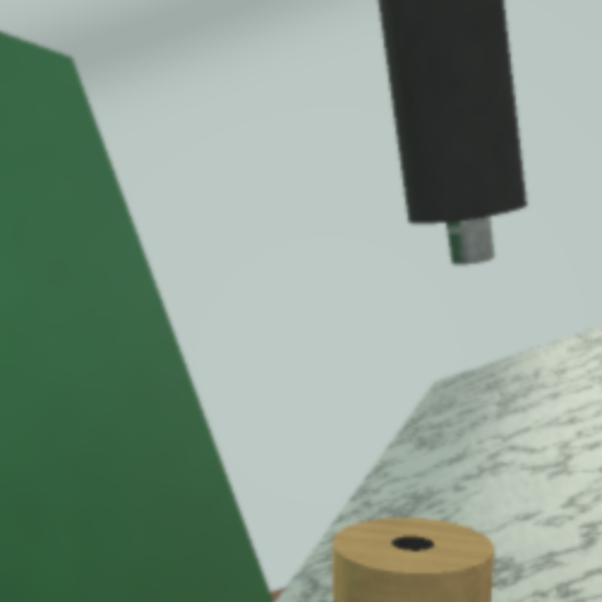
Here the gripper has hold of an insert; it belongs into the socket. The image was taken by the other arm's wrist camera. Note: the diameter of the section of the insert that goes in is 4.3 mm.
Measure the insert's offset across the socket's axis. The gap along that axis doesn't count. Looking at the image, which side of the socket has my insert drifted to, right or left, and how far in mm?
Right, 5 mm
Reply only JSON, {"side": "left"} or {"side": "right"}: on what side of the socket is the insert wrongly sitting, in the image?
{"side": "right"}
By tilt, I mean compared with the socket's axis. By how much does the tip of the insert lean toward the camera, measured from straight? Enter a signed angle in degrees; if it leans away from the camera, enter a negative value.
-3.1°
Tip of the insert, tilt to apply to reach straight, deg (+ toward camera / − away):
3.1°
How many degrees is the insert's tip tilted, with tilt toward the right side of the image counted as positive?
9.4°
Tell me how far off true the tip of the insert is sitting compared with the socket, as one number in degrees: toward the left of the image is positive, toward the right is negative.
-9.4°
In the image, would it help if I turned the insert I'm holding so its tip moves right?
No
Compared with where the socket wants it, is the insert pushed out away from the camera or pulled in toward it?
Pulled in
